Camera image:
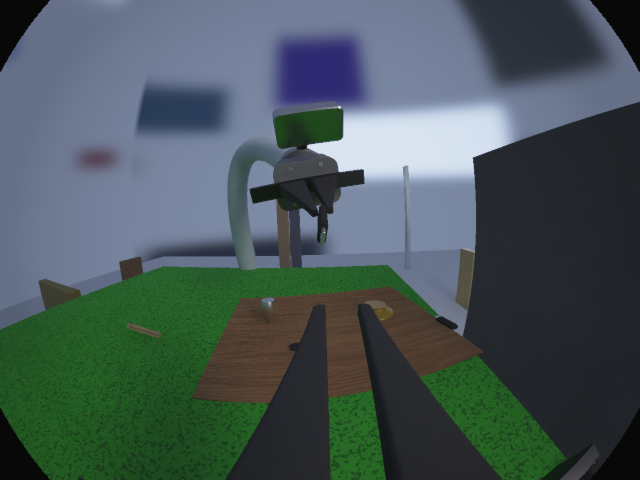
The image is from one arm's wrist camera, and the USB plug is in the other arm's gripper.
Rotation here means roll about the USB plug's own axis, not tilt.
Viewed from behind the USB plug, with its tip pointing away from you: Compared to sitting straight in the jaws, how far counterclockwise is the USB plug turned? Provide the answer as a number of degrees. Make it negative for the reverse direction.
16
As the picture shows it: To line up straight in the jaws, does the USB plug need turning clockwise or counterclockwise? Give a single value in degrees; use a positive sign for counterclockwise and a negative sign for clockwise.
16
